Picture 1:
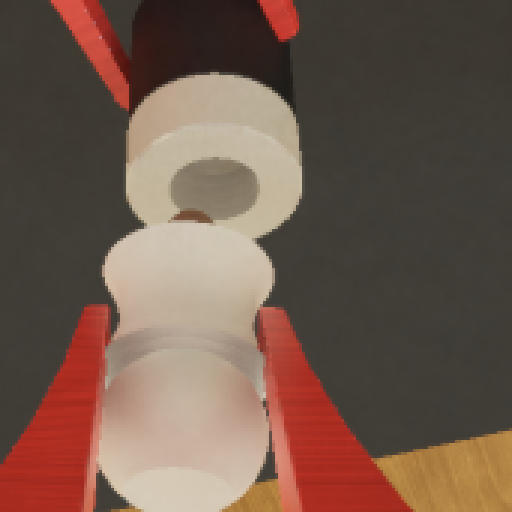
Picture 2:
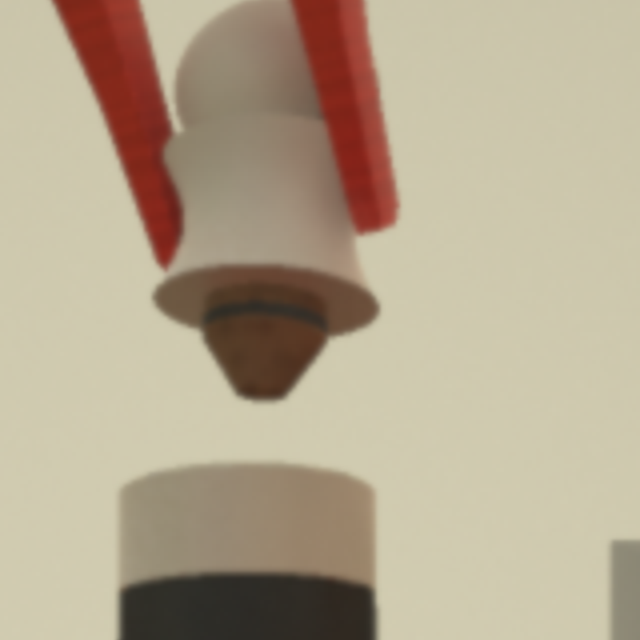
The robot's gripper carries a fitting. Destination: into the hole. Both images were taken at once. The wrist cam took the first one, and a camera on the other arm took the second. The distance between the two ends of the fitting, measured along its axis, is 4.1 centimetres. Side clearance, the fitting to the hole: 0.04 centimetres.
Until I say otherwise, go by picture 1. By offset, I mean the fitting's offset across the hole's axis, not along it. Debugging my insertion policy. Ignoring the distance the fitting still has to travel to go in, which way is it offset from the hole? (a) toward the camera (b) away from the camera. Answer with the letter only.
a
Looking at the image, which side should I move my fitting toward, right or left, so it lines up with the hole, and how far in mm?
Right, 3.3 mm
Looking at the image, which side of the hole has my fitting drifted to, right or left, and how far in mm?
Left, 3.3 mm
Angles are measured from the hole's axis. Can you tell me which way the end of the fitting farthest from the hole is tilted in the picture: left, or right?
Left
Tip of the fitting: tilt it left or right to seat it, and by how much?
Left by 3°
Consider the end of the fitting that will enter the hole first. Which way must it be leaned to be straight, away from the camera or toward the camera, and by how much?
Away from the camera, 2°
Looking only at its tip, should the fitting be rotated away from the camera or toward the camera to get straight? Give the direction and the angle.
Away from the camera, 2°
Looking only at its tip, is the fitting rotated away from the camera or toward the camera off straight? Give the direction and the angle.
Toward the camera, 2°
